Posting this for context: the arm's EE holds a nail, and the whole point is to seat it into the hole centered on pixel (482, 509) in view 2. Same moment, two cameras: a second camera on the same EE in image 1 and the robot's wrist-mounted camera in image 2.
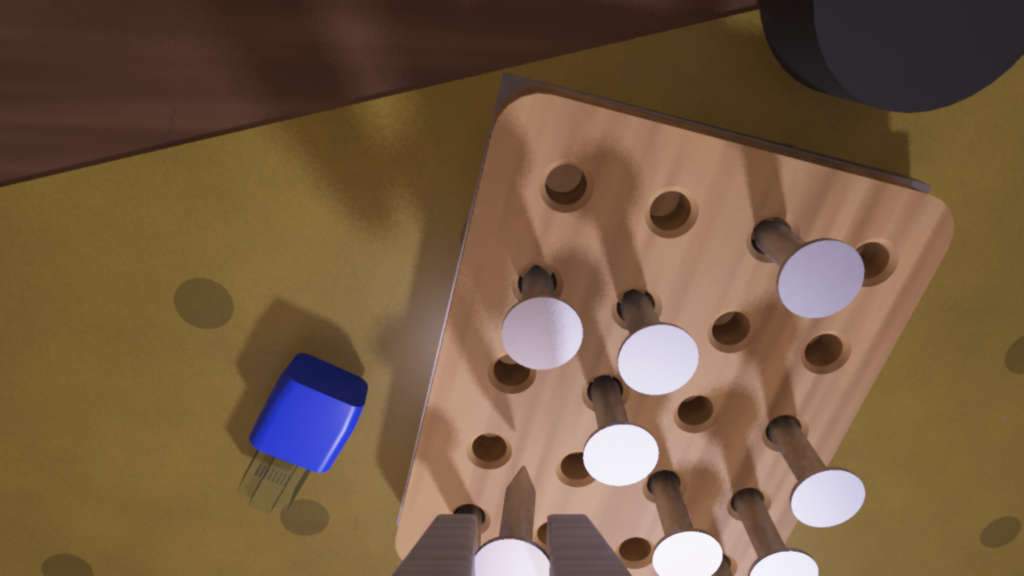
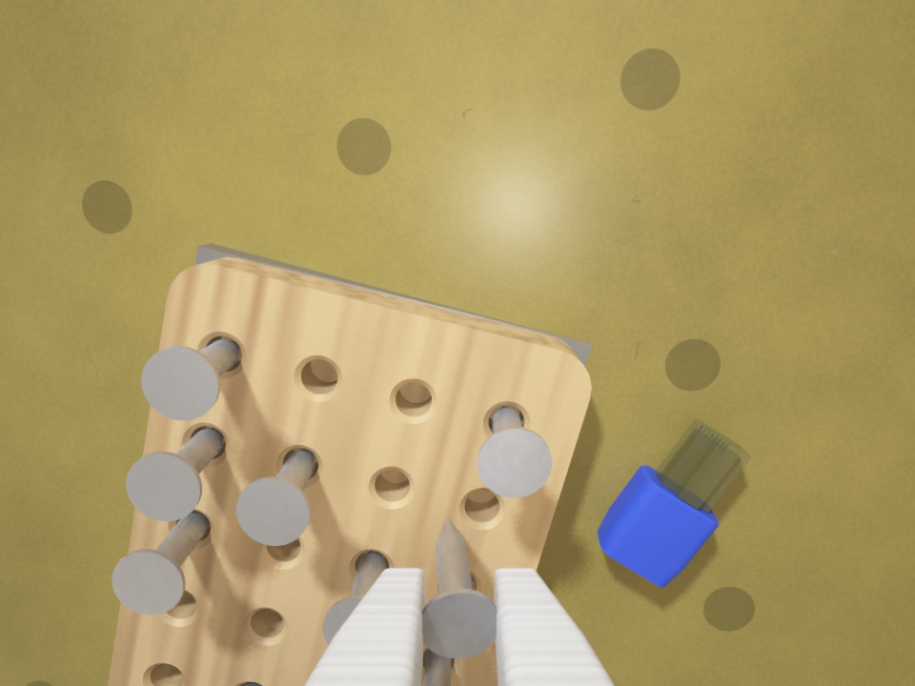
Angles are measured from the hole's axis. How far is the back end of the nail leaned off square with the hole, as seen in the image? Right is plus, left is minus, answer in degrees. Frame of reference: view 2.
4.6°
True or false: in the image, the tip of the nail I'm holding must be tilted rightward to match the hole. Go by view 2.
True
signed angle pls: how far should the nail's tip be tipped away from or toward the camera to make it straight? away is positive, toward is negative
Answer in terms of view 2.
+5.5°
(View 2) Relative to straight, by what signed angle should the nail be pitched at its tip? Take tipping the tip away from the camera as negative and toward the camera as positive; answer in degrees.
-5.5°
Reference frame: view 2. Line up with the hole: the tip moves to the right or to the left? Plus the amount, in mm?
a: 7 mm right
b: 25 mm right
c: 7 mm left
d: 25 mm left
a
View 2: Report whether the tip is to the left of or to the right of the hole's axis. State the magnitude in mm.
Left, 7 mm
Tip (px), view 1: (523, 467)
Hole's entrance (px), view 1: (489, 451)
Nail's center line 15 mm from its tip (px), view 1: (518, 514)
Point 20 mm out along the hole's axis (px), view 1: (485, 520)
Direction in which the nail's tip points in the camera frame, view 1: [0.08, -0.31, 0.95]
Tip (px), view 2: (447, 519)
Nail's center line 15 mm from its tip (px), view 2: (453, 567)
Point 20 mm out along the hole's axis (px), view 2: (486, 562)
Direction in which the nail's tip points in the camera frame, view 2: [-0.08, -0.32, 0.94]
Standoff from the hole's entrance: 5 mm
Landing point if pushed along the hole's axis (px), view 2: (448, 507)
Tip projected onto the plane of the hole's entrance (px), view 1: (523, 452)
